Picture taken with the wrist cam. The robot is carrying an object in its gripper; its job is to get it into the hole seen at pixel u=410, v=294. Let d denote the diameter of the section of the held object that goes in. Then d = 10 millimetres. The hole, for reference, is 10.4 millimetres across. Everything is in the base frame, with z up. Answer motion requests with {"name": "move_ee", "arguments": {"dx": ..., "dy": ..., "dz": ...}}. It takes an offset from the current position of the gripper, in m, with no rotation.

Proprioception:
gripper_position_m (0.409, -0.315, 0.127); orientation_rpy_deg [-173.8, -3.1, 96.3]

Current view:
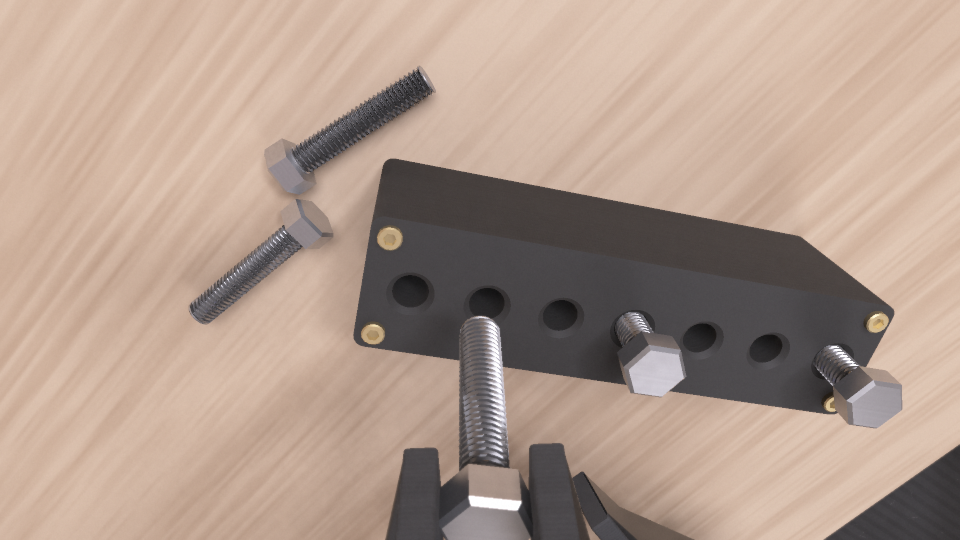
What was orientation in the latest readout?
[-173.8, -3.1, 96.3]
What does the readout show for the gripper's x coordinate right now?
0.409
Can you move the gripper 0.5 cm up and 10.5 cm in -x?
{"name": "move_ee", "arguments": {"dx": -0.105, "dy": 0.000, "dz": 0.005}}
